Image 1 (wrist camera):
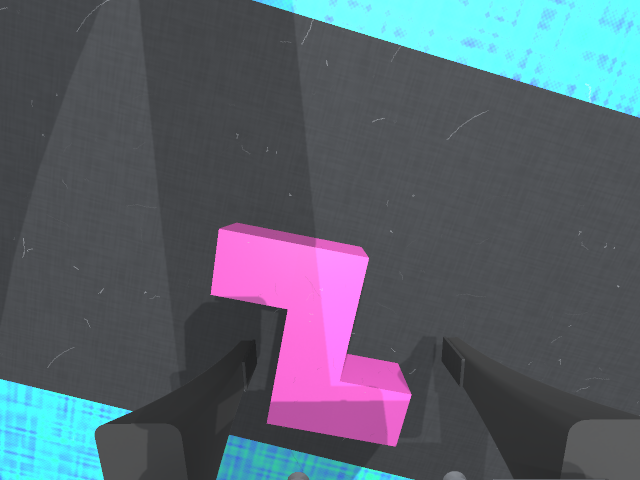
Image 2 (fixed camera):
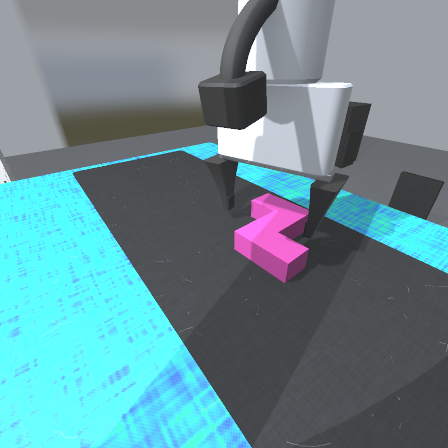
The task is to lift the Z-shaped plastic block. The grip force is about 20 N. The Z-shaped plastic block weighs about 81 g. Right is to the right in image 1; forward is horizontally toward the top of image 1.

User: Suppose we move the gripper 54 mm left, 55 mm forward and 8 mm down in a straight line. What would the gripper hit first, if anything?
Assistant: The Z-shaped plastic block
